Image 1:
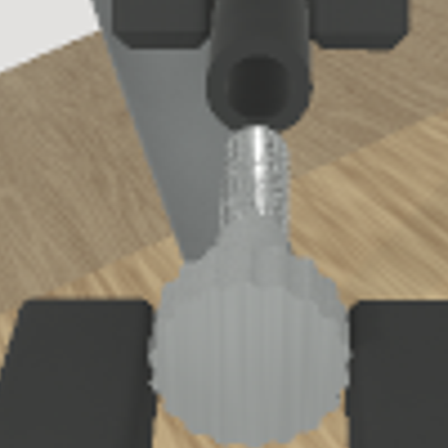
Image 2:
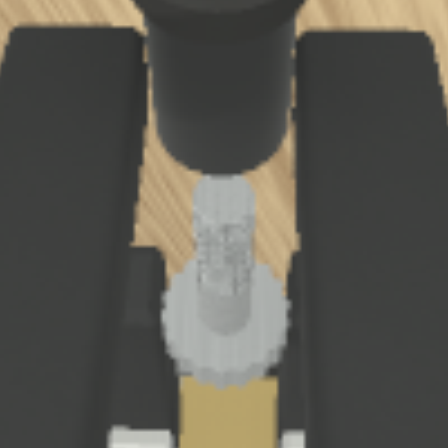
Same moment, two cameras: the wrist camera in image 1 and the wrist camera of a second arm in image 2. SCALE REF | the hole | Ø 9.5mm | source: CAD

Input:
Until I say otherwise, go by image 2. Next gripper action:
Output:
It's lined up and straight, so slide it straight in.
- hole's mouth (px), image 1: x=258, y=88
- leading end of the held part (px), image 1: x=256, y=153
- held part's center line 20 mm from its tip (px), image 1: x=254, y=232
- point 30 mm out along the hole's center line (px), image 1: x=255, y=189
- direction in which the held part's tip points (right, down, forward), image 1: [0.03, -0.54, 0.84]
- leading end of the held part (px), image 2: x=223, y=197
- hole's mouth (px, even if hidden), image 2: x=222, y=116
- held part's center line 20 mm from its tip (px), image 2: x=224, y=260
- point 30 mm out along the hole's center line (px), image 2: x=223, y=229
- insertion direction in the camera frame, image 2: [0.00, -0.54, -0.84]
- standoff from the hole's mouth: 20.4 mm
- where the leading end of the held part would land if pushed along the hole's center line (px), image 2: x=222, y=116
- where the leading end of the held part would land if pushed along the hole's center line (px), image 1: x=258, y=88
